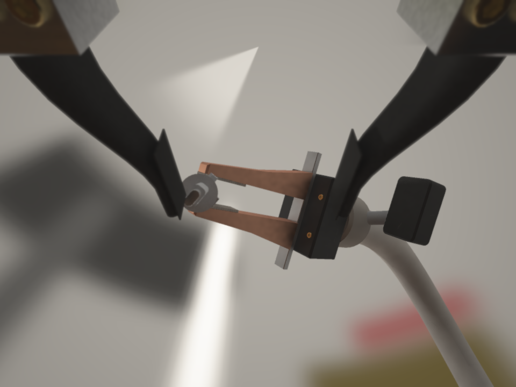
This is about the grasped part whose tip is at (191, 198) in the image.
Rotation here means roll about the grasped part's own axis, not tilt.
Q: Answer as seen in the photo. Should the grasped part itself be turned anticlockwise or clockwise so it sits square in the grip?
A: Anticlockwise
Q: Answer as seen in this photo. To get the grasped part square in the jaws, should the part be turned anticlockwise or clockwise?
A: Anticlockwise
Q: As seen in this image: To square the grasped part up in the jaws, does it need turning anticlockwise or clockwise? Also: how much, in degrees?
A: 24.1 degrees anticlockwise
